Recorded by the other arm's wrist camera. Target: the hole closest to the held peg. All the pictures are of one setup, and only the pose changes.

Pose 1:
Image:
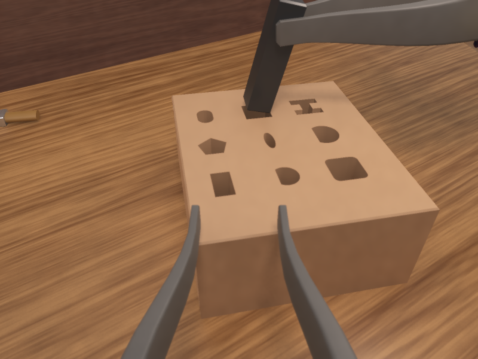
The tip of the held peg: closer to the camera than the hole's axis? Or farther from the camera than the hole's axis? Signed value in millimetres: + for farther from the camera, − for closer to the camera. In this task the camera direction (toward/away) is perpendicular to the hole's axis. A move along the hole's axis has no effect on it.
1.7
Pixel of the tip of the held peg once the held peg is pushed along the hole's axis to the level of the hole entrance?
[255, 110]

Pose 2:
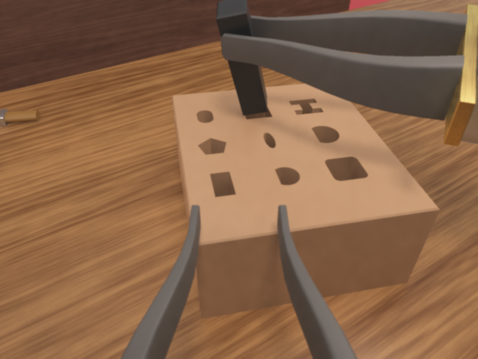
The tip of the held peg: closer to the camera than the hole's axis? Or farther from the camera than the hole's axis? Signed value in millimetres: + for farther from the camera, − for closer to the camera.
-2.1
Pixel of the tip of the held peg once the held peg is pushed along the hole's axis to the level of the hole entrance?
[255, 112]

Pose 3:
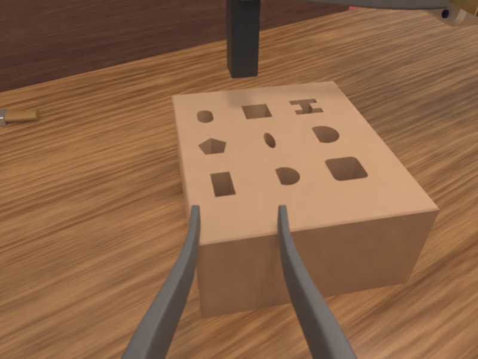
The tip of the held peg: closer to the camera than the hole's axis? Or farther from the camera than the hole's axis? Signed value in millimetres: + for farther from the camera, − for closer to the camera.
-1.9
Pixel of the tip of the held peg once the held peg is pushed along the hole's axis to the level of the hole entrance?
[241, 112]

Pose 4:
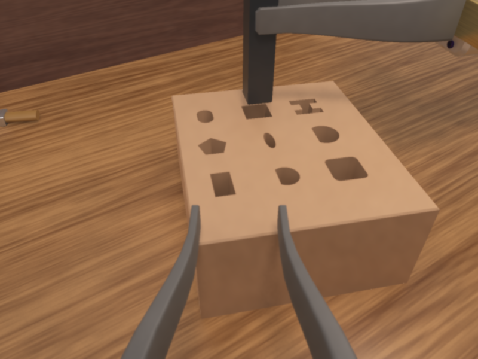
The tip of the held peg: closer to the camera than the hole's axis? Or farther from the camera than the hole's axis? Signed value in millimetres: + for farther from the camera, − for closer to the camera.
0.0
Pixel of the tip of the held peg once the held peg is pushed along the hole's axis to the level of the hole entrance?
[256, 111]
